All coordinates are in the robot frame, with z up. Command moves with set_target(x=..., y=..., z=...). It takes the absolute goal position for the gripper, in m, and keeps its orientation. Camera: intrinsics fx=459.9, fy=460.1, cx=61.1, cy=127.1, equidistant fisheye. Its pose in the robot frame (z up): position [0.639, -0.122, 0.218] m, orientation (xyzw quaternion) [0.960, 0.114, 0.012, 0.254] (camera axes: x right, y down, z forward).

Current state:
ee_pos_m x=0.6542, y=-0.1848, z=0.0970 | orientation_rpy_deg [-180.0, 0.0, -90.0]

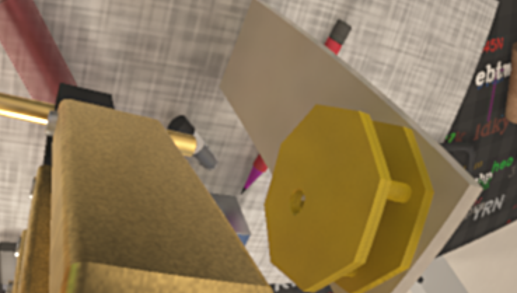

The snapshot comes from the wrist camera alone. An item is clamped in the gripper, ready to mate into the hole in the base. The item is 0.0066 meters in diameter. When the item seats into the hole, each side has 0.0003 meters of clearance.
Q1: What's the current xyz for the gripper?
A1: x=0.6542, y=-0.1848, z=0.0970

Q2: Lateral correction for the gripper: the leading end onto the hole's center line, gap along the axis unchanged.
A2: set_target(x=0.6542, y=-0.1838, z=0.1181)
